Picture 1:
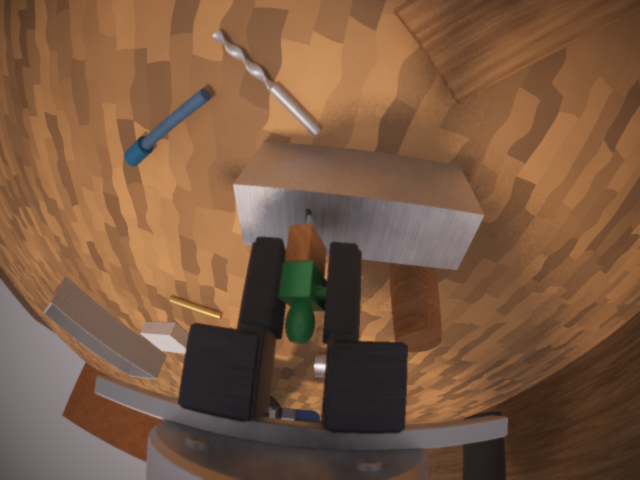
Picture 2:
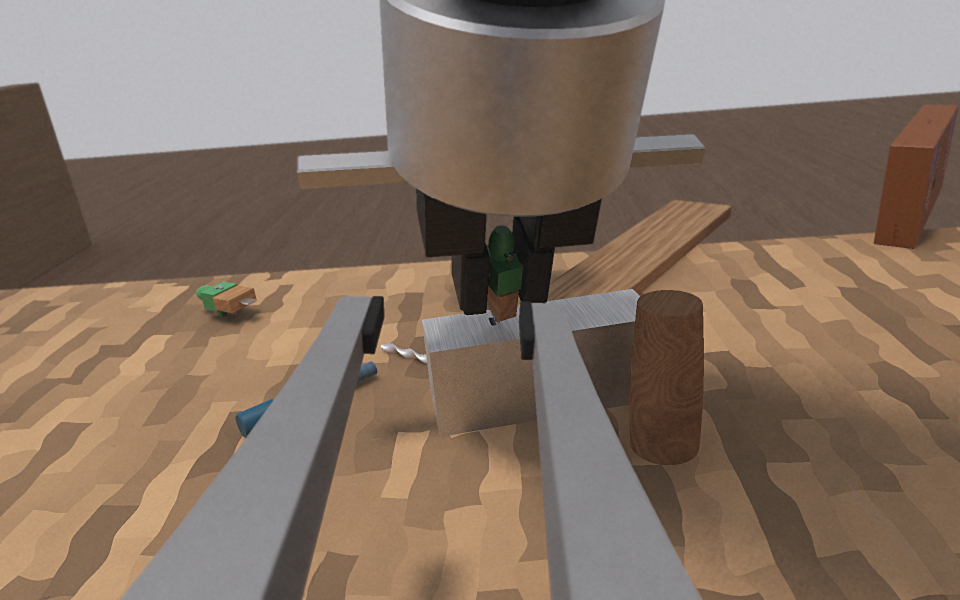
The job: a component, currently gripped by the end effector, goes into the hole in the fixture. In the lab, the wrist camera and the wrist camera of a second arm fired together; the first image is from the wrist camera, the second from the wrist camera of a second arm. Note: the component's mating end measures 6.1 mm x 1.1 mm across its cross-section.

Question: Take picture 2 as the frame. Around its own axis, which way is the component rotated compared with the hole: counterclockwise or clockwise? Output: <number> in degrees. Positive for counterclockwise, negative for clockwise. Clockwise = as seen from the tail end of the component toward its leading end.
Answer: 16.1

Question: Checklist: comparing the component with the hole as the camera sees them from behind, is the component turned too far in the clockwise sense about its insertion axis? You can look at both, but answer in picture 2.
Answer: No

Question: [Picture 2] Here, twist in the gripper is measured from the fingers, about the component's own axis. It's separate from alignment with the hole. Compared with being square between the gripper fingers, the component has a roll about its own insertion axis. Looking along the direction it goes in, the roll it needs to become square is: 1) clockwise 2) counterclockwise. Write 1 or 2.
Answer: 1

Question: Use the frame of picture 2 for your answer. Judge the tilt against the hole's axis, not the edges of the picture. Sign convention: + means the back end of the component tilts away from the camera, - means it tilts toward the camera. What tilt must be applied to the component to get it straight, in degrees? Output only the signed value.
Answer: +18.1

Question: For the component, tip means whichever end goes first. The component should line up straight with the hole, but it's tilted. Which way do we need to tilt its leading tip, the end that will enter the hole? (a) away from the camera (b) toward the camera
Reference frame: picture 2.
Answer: b

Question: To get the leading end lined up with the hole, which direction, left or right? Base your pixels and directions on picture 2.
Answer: Left

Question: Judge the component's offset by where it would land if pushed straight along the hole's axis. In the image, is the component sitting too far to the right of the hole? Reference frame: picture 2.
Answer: Yes

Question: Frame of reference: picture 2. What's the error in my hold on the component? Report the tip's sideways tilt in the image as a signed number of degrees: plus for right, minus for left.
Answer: -6.3°

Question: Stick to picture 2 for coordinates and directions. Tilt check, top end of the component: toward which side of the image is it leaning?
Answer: Right
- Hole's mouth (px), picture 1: (308, 217)
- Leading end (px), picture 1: (311, 219)
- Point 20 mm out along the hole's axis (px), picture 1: (296, 263)
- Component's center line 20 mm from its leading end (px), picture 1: (304, 279)
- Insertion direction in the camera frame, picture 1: [0.13, -0.67, 0.73]
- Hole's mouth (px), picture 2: (492, 321)
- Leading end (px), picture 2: (495, 318)
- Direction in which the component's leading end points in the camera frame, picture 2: [-0.04, 0.74, 0.67]
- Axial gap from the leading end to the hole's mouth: 0.0011 m
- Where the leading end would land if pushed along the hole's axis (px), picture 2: (495, 320)
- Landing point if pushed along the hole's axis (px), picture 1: (311, 217)

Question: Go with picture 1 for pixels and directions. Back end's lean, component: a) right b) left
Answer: a

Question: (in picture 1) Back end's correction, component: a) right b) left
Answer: b

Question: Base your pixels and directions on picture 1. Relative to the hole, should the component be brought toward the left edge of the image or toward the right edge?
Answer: It should be brought toward the left edge.

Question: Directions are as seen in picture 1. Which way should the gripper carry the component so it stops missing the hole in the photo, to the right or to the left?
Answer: It should carry it to the left.
